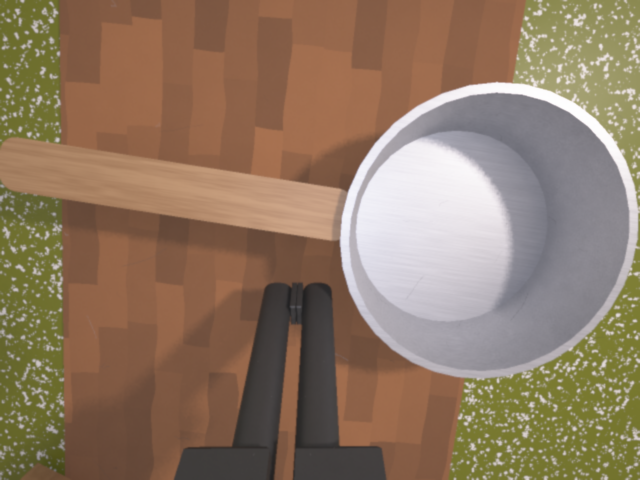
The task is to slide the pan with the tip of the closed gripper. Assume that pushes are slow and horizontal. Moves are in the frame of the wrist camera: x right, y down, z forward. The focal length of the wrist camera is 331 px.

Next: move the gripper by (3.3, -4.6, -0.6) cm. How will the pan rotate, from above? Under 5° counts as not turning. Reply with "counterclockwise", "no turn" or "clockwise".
clockwise
